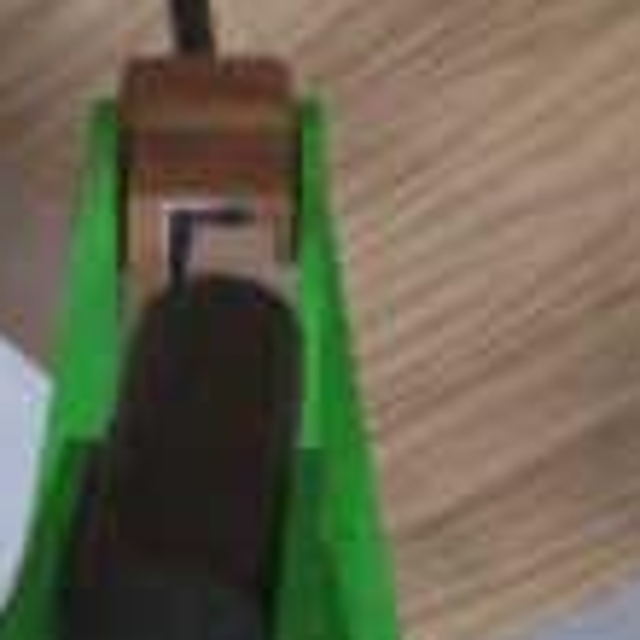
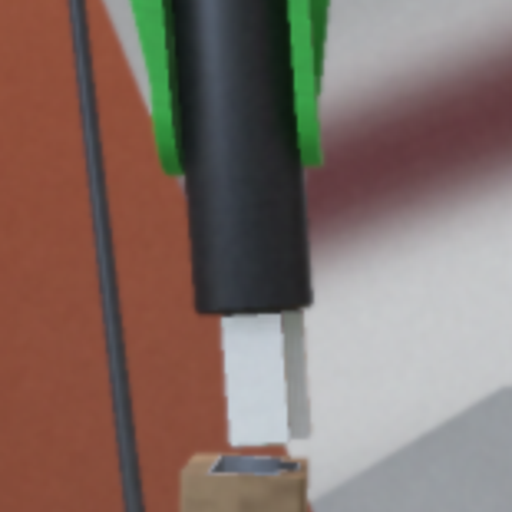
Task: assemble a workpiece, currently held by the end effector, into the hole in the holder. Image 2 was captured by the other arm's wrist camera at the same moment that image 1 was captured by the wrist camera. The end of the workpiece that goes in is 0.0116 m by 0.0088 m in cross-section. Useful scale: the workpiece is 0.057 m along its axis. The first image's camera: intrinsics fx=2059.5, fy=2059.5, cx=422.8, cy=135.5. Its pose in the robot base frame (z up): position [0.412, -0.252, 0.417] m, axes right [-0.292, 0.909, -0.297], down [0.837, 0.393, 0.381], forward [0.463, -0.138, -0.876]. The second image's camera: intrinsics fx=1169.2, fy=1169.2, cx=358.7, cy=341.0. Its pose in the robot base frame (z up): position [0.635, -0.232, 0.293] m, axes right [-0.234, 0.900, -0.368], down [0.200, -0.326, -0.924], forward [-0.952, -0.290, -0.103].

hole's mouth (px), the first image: x=210, y=272
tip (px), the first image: x=233, y=287
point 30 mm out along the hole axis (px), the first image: x=218, y=446
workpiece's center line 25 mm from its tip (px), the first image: x=208, y=427
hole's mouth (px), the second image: x=247, y=465
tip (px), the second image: x=264, y=439
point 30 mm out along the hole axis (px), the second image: x=255, y=209
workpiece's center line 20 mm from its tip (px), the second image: x=252, y=269
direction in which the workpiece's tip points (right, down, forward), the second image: [0.07, 1.00, 0.04]
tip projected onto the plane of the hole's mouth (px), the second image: x=263, y=465
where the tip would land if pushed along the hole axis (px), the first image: x=232, y=272

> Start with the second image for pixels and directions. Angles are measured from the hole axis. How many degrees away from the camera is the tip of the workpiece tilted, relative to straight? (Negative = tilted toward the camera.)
-1.6°

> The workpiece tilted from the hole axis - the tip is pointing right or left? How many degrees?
5.8 degrees right

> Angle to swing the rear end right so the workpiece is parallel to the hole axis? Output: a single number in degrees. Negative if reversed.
5.8

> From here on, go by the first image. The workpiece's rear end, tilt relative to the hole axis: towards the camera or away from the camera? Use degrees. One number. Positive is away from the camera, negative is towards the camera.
-1.5
